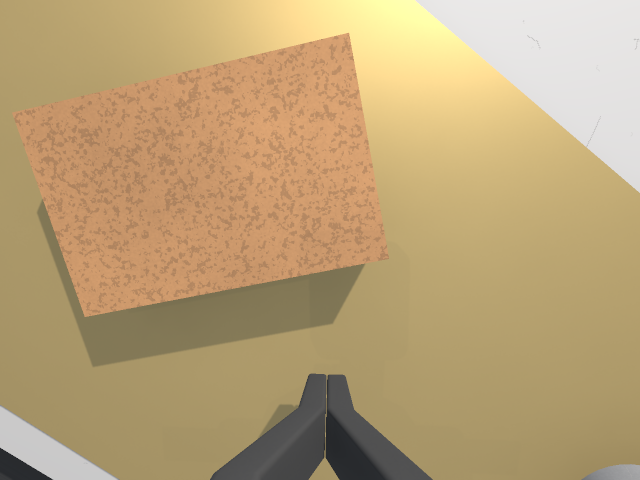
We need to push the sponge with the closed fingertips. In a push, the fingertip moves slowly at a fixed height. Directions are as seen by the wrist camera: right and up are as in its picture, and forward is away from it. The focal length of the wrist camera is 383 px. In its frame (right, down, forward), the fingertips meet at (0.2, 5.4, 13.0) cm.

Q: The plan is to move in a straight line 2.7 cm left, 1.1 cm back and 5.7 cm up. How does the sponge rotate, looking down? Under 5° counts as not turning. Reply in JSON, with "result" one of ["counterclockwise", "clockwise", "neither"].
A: {"result": "neither"}

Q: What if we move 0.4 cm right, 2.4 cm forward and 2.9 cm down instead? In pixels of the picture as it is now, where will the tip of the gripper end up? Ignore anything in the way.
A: (335, 446)

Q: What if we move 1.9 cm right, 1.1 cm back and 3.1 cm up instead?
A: (388, 312)
